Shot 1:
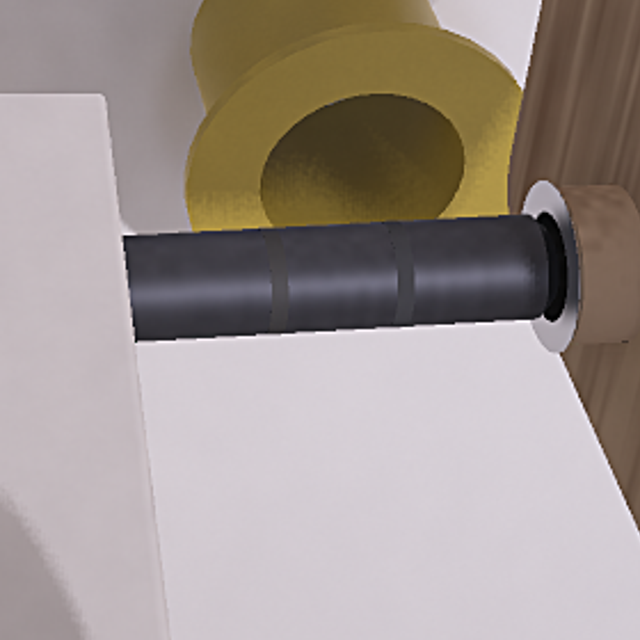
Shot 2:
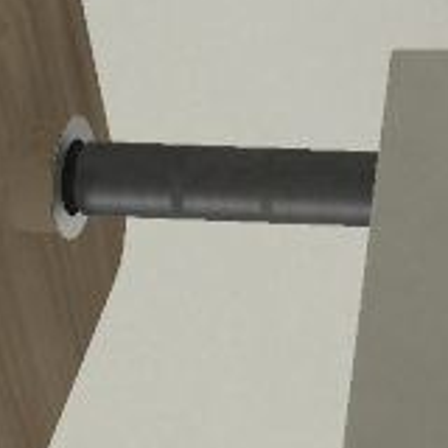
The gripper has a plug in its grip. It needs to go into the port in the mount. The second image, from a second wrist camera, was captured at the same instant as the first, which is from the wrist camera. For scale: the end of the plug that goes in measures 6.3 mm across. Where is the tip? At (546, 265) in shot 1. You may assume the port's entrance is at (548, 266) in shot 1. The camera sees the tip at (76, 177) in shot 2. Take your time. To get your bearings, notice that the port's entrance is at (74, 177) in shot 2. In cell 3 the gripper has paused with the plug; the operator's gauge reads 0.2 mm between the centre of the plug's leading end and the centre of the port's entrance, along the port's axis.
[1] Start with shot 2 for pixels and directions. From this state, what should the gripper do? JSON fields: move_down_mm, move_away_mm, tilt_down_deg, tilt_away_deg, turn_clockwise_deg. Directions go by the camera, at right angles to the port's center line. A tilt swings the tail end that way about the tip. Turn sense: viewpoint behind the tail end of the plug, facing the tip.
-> {"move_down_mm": 0.0, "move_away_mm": -0.1, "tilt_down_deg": 0, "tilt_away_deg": 0, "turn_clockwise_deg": 0}
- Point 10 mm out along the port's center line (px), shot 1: (386, 274)
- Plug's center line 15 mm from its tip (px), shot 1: (301, 279)
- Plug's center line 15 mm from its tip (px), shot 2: (251, 184)
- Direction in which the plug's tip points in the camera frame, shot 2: [-1.00, -0.03, 0.04]
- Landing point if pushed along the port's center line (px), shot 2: (74, 177)
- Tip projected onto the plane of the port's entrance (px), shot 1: (548, 265)
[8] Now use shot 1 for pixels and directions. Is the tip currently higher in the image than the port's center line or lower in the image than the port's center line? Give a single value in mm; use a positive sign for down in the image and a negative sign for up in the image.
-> -0.1
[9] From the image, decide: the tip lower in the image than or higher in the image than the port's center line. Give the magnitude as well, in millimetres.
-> 0.1 mm higher
